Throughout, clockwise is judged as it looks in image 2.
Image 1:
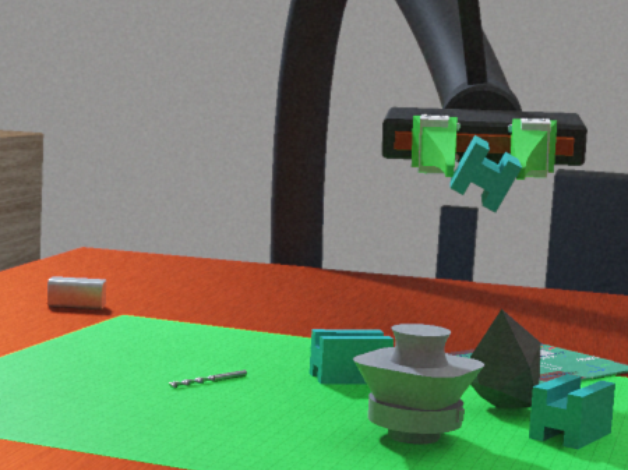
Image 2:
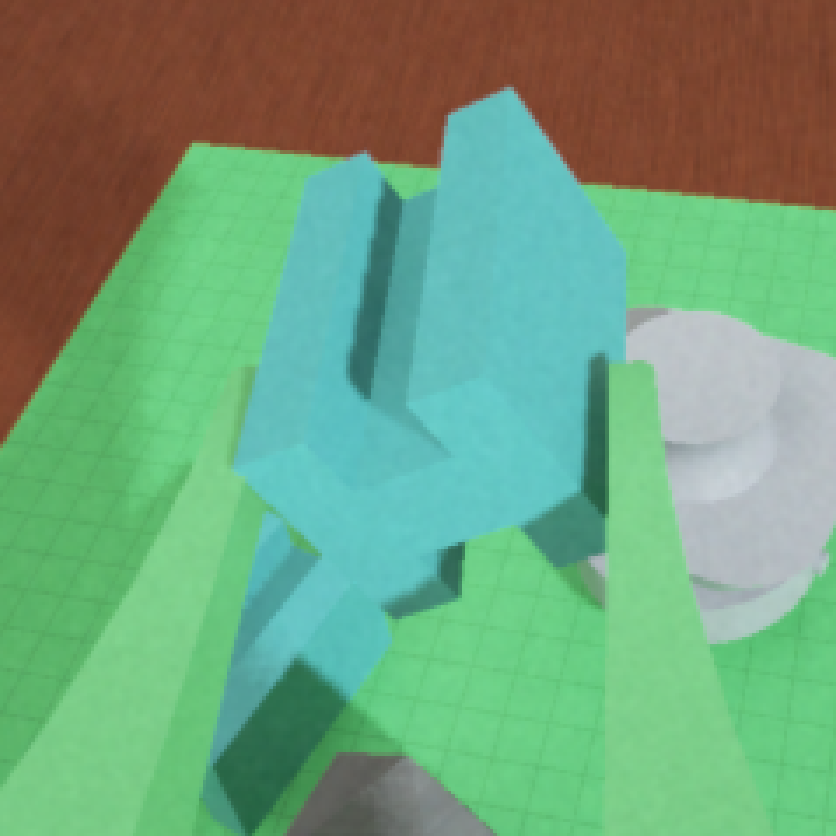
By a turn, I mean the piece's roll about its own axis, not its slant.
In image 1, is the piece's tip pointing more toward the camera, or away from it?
toward
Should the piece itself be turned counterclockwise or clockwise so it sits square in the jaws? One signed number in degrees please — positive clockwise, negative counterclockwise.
27
